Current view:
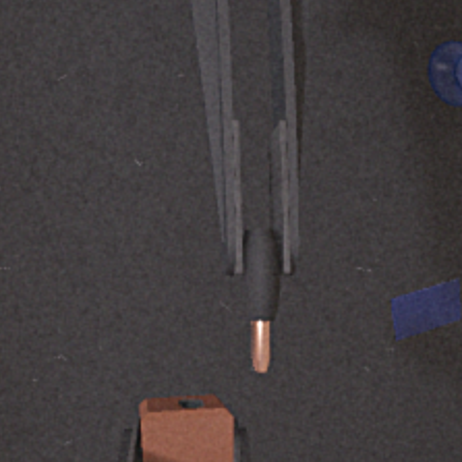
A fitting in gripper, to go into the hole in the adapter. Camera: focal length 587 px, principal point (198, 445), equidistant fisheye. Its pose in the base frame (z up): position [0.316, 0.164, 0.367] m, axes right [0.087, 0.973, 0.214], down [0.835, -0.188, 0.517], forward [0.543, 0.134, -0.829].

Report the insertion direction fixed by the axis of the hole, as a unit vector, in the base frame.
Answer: [0.96, -0.11, 0.28]

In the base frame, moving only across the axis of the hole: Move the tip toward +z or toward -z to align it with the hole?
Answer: -z

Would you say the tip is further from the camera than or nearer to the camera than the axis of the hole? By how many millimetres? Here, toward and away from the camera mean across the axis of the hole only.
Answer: Unclear from this view: probably between 4 mm nearer and 7 mm further. A closer look or another angle would help.

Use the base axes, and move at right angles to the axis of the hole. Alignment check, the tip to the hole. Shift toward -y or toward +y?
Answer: -y

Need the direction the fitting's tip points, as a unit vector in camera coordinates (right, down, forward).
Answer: [0.02, 0.96, 0.26]

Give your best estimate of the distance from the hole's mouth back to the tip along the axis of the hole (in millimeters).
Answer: 8 mm

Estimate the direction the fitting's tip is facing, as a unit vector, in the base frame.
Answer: [0.95, -0.12, 0.29]

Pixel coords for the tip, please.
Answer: (260, 370)

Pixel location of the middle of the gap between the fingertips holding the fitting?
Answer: (258, 275)

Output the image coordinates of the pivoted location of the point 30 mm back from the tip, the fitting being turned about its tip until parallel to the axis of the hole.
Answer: (257, 247)

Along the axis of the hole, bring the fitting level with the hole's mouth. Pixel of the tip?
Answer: (261, 402)

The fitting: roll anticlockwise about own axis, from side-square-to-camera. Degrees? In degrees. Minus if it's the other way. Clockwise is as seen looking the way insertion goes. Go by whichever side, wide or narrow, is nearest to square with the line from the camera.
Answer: 7.7

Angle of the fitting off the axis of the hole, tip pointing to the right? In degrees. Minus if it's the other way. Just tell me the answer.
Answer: -0.6

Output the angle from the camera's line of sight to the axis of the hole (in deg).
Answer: 78.2°

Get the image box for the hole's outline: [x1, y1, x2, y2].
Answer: [180, 398, 202, 407]

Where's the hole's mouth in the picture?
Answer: (191, 403)

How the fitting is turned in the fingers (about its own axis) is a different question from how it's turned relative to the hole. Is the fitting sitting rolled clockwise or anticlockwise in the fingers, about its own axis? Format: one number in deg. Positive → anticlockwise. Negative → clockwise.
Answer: -1.6

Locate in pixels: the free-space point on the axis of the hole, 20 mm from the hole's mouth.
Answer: (187, 322)

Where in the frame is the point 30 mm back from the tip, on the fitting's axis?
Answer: (258, 247)
